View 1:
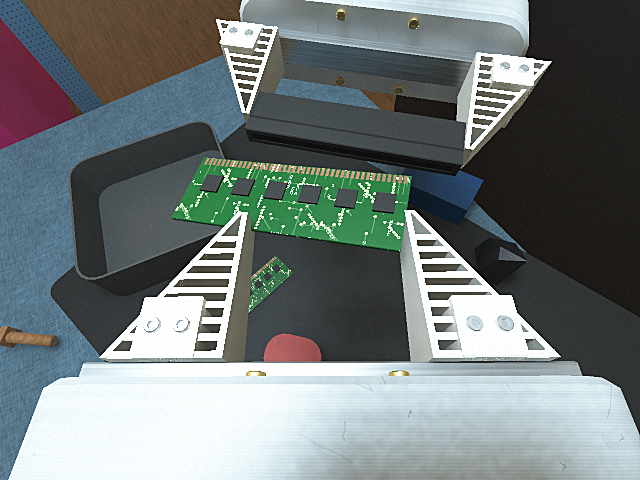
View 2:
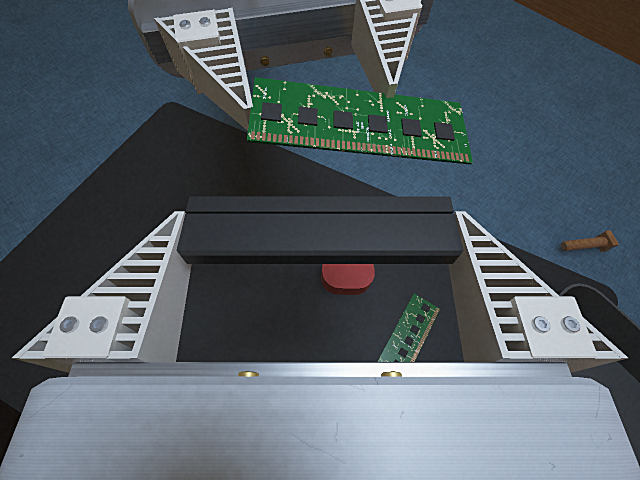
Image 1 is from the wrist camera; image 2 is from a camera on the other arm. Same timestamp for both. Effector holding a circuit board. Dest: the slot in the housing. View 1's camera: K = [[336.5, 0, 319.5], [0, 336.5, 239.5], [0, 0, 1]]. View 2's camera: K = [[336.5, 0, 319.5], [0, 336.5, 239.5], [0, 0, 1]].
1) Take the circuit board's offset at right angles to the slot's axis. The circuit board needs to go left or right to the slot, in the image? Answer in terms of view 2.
Left
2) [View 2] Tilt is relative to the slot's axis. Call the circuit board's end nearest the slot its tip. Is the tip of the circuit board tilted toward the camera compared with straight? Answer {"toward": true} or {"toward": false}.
{"toward": false}
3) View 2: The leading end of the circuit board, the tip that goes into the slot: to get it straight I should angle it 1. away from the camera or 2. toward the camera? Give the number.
2
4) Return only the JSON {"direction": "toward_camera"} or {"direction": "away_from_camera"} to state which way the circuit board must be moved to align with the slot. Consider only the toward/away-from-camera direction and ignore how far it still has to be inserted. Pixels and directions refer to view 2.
{"direction": "away_from_camera"}
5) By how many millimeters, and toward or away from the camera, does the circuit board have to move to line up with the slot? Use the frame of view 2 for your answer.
6.9 mm away from the camera.
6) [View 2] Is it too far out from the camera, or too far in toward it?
Too far in toward the camera, 6.9 mm.
